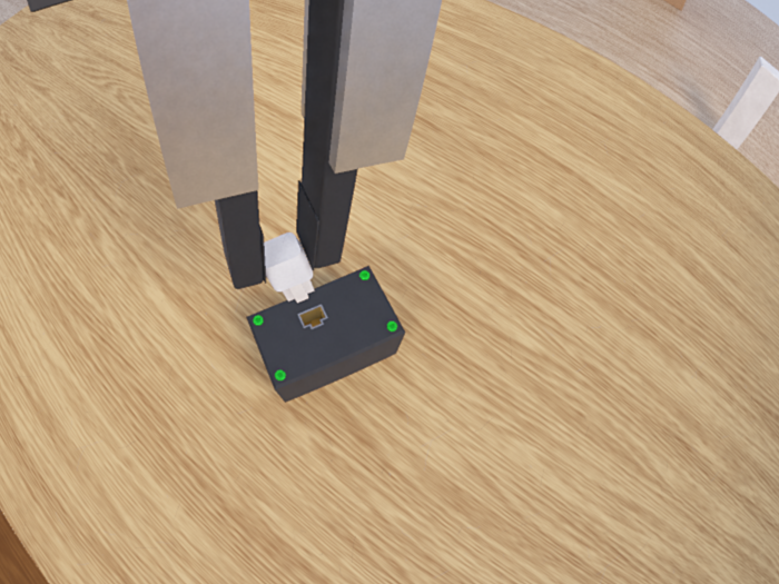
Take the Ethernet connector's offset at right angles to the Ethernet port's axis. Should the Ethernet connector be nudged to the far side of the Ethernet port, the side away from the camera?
Yes

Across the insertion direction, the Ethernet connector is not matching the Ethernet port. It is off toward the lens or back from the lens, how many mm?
Toward the lens, 3.3 mm.

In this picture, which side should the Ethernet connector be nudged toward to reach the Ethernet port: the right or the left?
It should be nudged toward the right.

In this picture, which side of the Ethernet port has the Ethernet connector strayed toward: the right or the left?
It has strayed toward the left.

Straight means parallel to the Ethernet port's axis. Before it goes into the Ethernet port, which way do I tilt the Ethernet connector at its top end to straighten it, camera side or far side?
Camera side

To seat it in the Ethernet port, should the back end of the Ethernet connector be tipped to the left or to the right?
right
